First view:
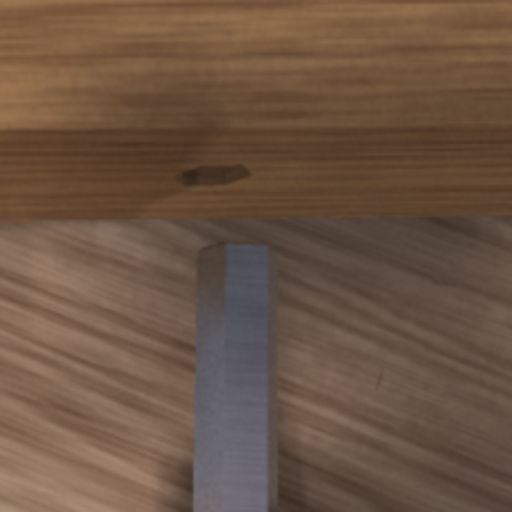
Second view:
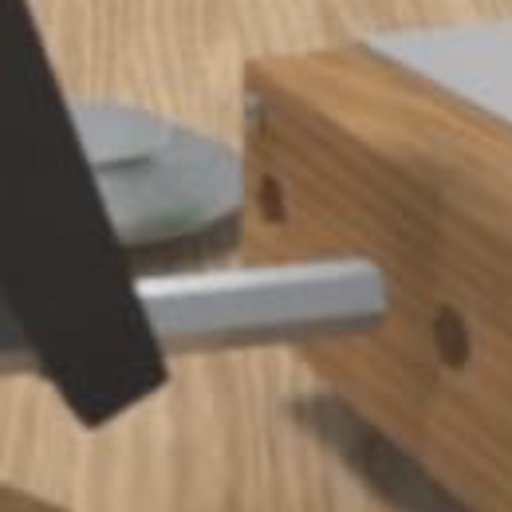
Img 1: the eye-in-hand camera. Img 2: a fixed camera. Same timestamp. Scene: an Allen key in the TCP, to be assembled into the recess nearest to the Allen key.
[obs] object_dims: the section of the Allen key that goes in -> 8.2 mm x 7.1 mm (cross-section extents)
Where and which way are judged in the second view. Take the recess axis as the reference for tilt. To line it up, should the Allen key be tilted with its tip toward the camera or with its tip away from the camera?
Tilt it 3° with its tip away from the camera.
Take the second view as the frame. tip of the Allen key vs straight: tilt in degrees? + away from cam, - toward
-3°
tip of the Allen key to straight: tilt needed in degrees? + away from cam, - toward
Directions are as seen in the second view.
+3°
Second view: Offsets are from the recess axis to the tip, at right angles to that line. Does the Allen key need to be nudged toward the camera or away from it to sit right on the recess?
Away from it
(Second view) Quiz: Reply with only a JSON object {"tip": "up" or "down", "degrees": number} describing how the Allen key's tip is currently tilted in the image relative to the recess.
{"tip": "down", "degrees": 4}
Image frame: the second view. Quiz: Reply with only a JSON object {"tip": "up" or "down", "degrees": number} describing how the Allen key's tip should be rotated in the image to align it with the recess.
{"tip": "up", "degrees": 4}
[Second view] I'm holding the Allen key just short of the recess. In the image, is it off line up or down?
up
